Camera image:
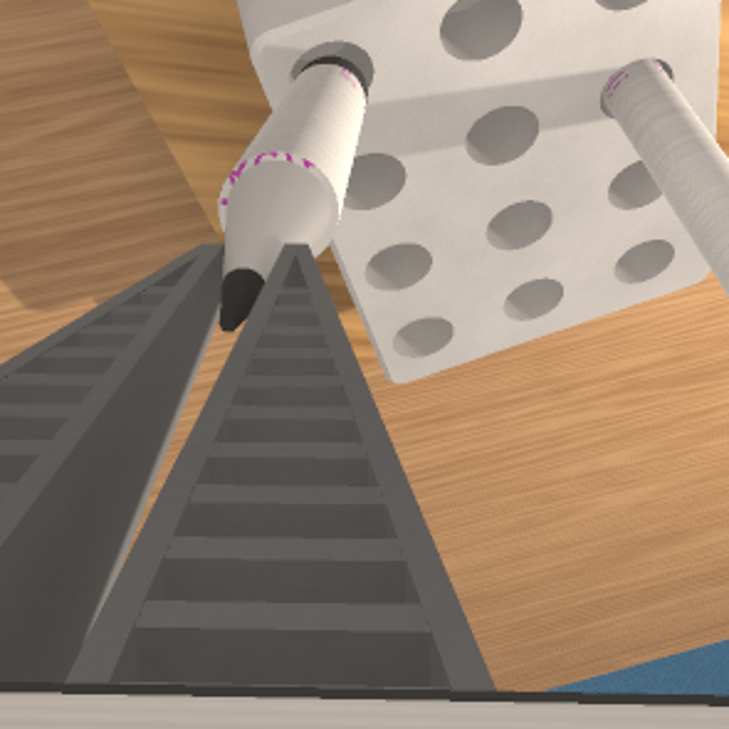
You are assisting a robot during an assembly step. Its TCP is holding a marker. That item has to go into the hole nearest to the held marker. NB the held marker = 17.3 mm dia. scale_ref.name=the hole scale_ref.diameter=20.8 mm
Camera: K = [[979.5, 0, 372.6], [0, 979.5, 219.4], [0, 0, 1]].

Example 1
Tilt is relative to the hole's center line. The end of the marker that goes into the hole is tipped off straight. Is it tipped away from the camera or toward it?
away
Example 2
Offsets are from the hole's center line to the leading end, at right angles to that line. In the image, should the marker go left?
No
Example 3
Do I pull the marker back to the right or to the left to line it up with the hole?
right
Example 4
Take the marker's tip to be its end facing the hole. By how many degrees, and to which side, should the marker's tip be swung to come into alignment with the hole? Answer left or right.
7 degrees, left
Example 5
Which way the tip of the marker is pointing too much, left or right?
It points too much to the right.
